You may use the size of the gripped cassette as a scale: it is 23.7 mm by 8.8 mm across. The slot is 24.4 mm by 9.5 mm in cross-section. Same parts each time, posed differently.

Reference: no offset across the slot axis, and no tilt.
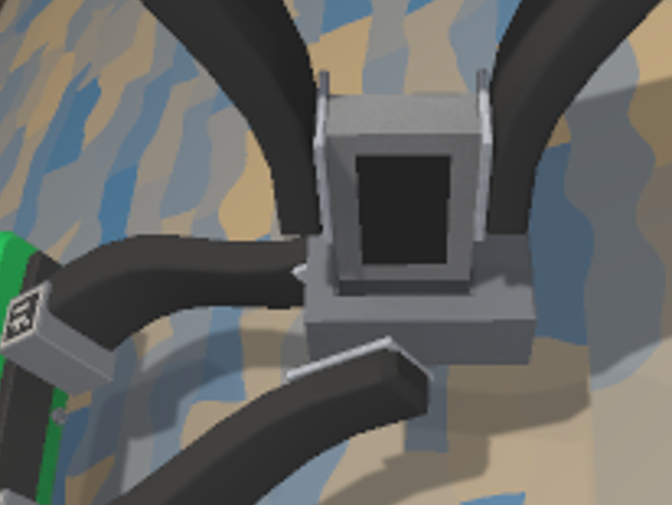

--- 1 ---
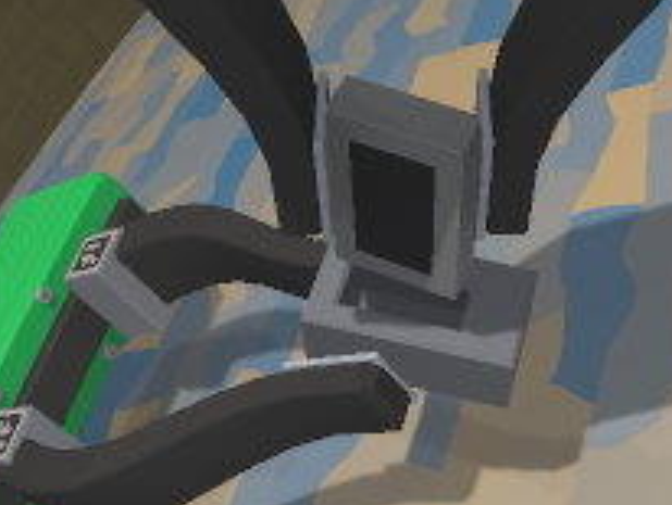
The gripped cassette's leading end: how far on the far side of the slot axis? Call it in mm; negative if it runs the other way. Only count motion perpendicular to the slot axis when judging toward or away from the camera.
-2
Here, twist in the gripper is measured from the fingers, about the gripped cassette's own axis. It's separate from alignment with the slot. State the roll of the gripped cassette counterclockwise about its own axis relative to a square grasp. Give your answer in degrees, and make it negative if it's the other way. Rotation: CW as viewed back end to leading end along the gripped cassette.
-25
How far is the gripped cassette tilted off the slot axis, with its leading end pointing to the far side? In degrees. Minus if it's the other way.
0
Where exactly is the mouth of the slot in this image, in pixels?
[404, 294]
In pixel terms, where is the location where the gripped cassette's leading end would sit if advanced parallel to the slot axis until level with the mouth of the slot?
[404, 303]
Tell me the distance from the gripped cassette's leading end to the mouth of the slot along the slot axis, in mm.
14

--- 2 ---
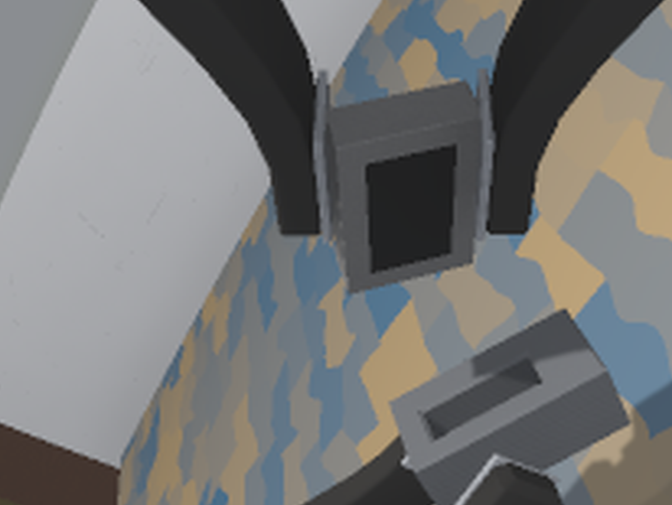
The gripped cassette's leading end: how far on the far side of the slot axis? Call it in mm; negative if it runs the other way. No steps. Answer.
4
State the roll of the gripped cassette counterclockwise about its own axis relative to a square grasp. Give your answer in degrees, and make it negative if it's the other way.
17
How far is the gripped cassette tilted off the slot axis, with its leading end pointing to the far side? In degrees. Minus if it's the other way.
26
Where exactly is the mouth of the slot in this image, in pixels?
[480, 395]
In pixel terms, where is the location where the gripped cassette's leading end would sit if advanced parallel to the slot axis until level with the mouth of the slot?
[474, 386]
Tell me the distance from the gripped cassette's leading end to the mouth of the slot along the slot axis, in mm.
34

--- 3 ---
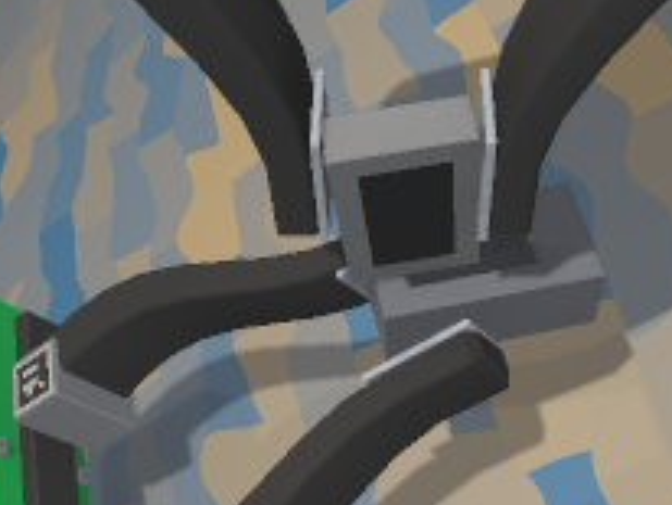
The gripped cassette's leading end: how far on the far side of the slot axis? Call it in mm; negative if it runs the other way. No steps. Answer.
-2
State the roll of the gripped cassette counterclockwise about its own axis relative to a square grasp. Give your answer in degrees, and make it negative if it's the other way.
9
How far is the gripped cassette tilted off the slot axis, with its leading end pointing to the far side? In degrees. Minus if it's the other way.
7
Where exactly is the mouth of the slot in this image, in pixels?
[468, 252]
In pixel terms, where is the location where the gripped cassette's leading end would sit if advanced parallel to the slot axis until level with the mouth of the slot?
[412, 258]
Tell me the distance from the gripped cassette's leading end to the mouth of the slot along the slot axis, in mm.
1

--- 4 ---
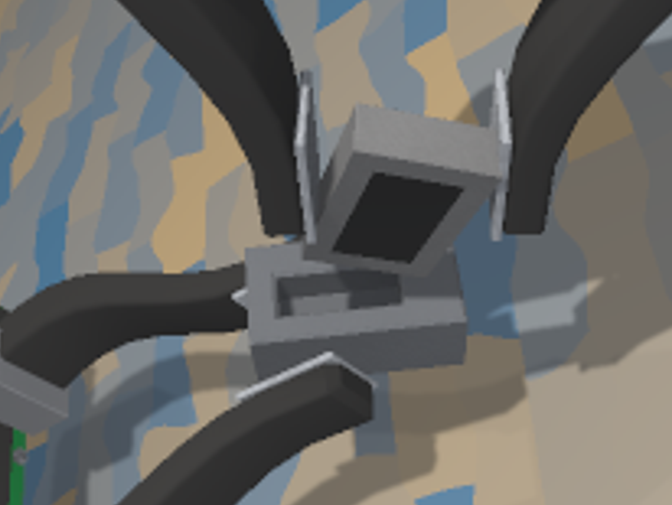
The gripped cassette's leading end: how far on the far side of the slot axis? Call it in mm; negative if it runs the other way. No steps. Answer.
-1
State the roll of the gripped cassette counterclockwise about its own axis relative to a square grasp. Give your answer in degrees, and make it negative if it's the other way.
-2
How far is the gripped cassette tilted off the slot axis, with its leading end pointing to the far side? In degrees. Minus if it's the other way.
12
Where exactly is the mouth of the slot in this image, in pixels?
[338, 288]
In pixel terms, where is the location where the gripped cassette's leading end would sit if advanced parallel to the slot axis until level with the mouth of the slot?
[367, 291]
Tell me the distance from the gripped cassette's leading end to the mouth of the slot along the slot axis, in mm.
14

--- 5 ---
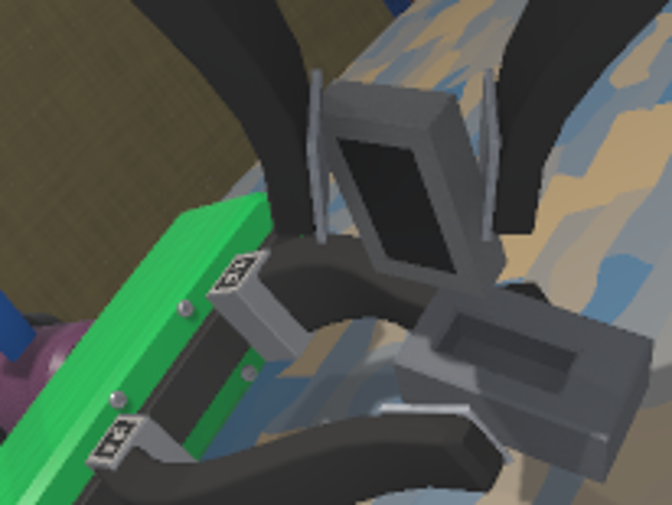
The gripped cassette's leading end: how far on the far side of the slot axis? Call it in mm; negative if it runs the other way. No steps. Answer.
12
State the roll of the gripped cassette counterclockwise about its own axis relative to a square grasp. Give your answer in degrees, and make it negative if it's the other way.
-31
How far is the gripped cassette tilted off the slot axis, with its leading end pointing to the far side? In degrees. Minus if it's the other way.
-5
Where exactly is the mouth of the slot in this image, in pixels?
[506, 348]
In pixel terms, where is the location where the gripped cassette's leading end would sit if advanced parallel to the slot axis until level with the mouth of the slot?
[446, 304]
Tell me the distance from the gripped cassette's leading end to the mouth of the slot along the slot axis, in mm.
11

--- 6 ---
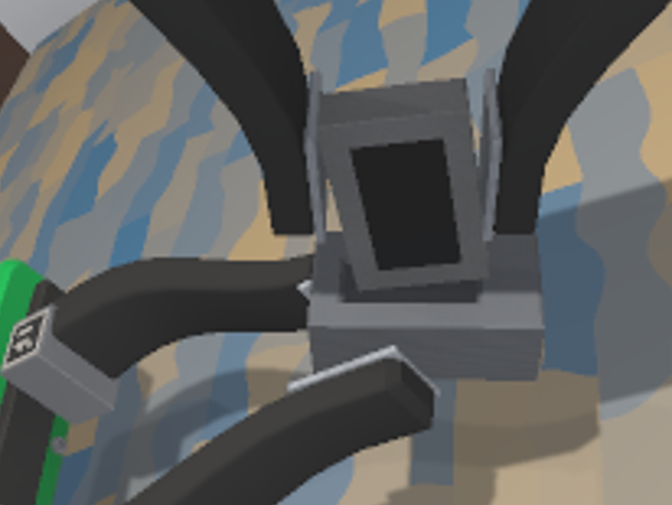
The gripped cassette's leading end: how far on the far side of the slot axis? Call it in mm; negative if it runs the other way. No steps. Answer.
1
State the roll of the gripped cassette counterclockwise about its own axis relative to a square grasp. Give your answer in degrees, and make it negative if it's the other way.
0
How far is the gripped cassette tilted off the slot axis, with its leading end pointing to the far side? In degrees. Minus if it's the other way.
-1
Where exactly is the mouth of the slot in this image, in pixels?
[410, 280]
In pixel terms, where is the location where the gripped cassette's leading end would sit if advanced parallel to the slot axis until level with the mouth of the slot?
[422, 275]
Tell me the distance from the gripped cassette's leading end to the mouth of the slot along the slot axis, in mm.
2

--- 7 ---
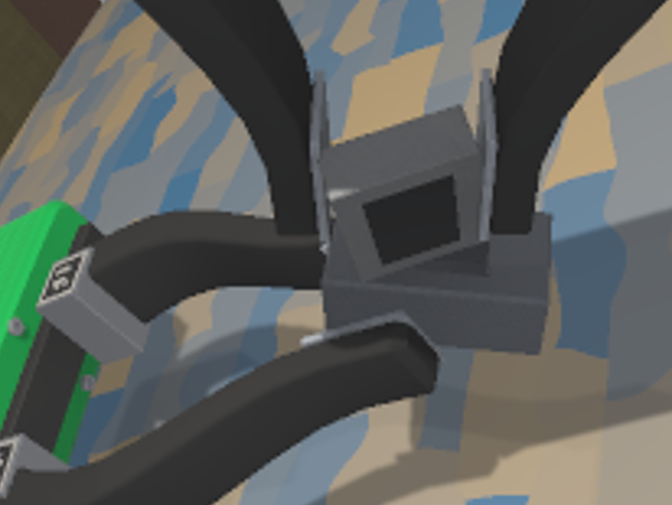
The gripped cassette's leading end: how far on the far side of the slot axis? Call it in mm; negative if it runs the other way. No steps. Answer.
-2
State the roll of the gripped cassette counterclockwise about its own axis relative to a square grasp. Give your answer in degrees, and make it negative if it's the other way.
17
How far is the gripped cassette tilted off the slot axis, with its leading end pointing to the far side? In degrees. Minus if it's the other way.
21
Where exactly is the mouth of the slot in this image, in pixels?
[424, 248]
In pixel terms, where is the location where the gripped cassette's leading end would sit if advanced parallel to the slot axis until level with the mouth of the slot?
[415, 257]
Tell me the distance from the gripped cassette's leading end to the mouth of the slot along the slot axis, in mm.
4
